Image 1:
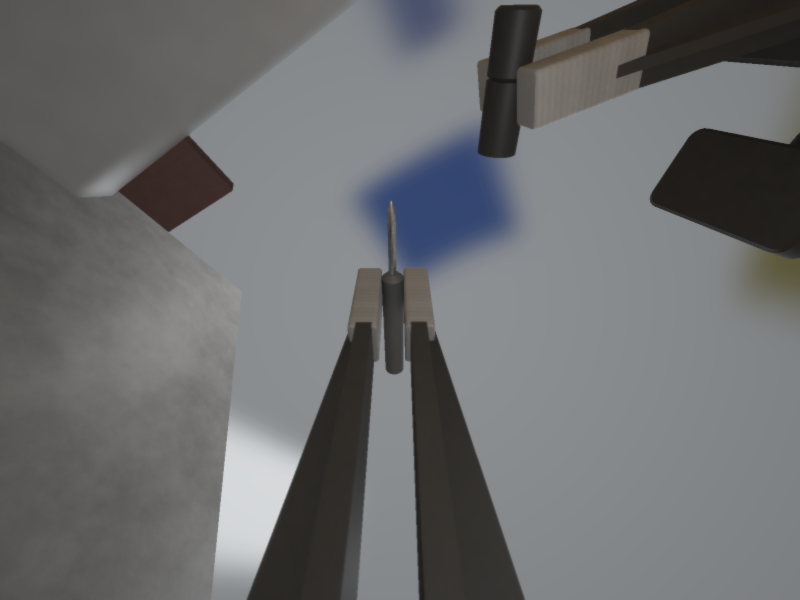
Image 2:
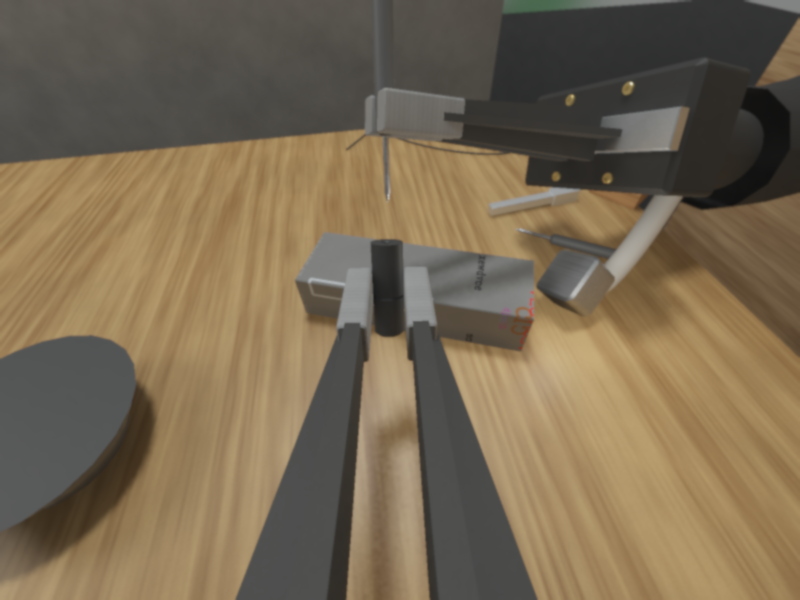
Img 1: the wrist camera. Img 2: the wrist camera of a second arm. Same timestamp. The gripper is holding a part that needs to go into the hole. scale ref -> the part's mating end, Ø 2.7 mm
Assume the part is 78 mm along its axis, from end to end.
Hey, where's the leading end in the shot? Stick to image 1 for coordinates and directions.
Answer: (391, 200)

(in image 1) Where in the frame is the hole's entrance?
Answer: (496, 152)

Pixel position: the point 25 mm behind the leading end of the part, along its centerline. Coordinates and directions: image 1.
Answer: (392, 269)

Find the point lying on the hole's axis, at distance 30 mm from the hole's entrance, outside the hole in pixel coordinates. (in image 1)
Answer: (483, 237)

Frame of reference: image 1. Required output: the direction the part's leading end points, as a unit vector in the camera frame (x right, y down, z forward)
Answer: [0.00, -0.79, -0.61]

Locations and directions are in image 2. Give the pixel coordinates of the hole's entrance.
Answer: (386, 241)

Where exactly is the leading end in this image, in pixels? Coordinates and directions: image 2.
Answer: (387, 201)

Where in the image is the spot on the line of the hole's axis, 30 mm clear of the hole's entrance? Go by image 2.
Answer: (383, 151)

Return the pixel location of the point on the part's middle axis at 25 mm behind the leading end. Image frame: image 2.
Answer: (385, 139)

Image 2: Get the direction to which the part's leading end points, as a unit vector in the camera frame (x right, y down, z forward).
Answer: [0.01, 0.93, 0.36]

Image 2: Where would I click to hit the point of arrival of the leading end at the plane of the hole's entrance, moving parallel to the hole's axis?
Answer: (388, 225)

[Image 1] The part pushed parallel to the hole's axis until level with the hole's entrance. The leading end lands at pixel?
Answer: (390, 165)

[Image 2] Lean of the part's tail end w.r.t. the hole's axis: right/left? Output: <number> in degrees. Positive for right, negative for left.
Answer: 0

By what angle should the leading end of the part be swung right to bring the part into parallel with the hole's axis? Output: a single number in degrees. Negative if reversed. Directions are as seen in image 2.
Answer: 0

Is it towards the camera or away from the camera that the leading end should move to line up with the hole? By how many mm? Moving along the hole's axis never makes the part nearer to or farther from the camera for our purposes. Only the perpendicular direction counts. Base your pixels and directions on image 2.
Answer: Towards, 35.4 mm

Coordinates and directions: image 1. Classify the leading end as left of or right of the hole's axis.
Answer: Left

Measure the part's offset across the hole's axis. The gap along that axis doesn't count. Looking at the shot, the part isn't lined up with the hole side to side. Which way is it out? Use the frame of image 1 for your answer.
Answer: Left
